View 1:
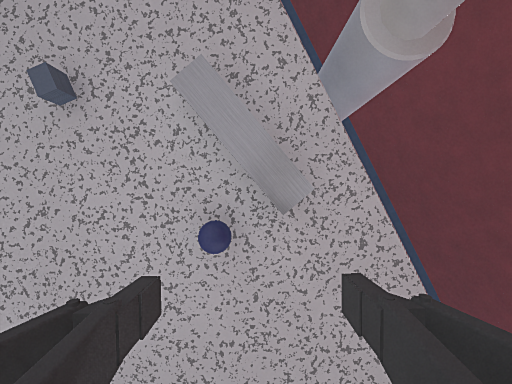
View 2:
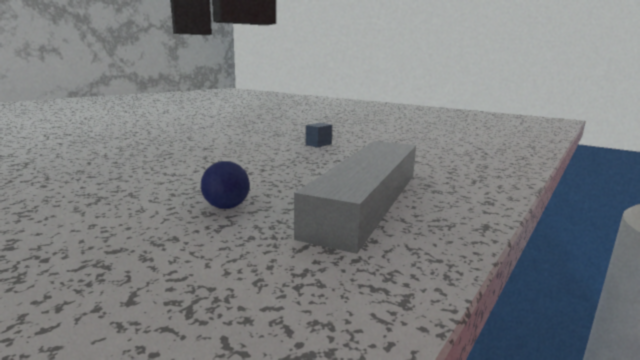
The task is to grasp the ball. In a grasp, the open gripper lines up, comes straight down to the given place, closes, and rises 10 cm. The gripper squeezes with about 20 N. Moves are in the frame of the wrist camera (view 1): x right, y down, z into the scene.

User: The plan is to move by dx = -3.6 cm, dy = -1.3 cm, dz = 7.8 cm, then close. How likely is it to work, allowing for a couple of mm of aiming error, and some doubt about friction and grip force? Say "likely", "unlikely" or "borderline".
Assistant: unlikely
